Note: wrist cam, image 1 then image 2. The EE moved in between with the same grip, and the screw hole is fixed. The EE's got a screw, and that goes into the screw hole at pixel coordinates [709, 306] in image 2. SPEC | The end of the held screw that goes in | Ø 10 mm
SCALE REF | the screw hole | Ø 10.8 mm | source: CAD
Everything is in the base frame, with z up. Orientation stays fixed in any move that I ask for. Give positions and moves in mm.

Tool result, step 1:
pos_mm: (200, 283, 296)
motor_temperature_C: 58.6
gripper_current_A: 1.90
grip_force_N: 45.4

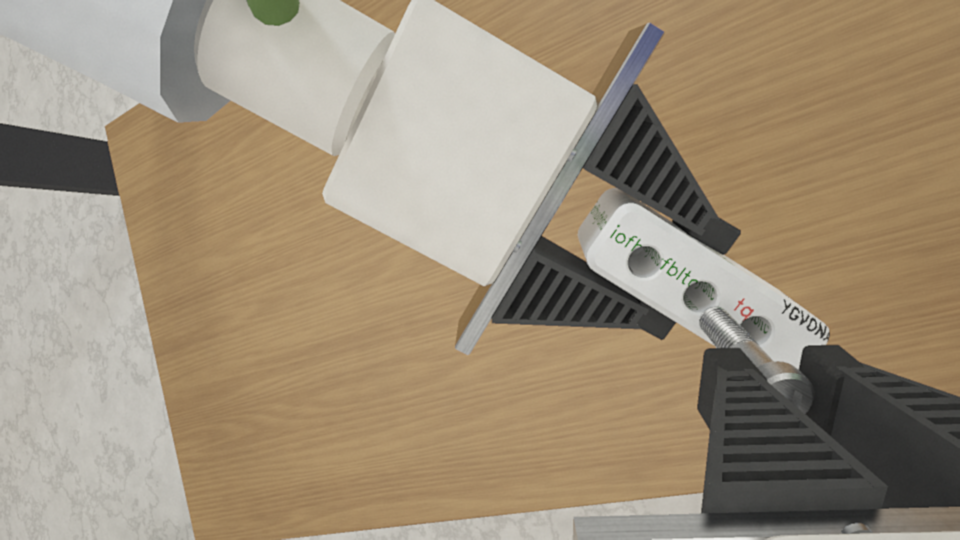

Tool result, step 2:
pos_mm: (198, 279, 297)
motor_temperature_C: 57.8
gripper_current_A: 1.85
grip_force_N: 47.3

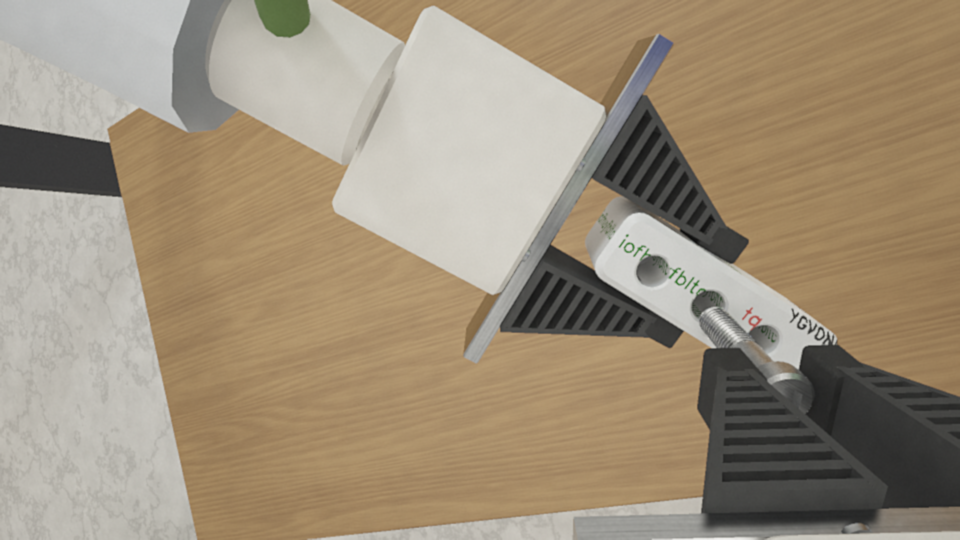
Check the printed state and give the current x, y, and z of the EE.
(198, 279, 297)
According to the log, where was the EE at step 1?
(200, 283, 296)
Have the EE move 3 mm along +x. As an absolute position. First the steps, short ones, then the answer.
Now at (198, 279, 297)
Move by (3, 0, 0)
x: 198 + 3 = 201
y: 279 + 0 = 279
z: 297 + 0 = 297
So: (201, 279, 297)
